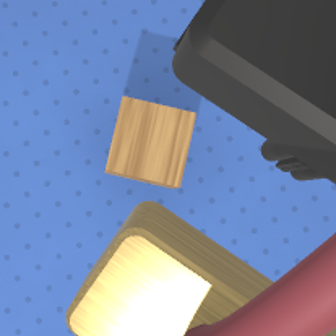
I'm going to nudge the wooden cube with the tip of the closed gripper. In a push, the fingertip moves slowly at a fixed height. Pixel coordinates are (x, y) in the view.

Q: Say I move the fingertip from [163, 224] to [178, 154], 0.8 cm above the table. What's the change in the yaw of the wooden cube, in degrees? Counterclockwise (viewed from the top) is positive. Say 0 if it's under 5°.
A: 35

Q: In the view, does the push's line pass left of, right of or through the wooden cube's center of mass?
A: Right of it

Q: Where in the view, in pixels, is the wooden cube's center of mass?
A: [148, 144]

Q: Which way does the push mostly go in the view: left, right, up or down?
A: up
